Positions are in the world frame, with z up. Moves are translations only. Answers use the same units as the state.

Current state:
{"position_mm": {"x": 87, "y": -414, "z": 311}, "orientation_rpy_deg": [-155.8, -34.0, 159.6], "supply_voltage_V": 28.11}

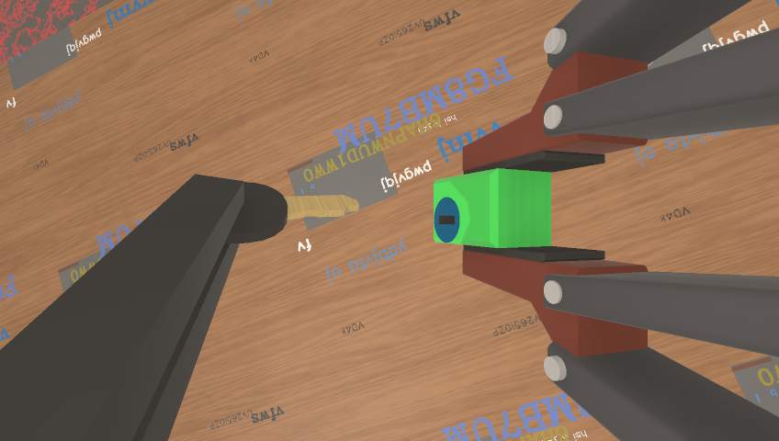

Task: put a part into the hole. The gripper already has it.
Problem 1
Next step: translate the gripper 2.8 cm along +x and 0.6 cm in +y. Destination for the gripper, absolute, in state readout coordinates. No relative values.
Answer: {"x": 115, "y": -408, "z": 311}
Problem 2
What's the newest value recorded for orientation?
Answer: [-155.8, -34.0, 159.6]
